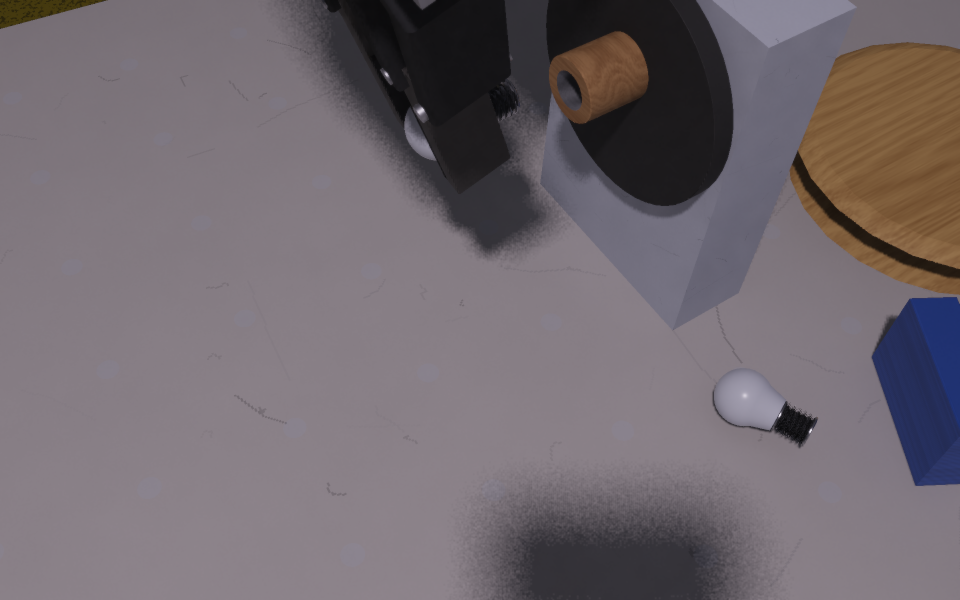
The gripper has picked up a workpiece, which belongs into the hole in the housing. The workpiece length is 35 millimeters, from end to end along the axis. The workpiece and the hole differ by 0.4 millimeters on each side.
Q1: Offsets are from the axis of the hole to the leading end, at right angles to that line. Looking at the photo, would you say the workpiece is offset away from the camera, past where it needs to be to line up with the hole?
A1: Yes
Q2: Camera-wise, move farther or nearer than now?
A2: Nearer
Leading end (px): [509, 95]
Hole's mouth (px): [569, 90]
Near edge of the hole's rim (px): [579, 86]
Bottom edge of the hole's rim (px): [577, 110]
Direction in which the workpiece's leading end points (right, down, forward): [0.84, -0.43, 0.34]
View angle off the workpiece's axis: 63.6°
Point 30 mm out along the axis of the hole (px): [487, 126]
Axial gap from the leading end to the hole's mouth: 18.3 mm
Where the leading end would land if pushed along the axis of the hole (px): [559, 73]
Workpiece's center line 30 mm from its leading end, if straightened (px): [424, 132]
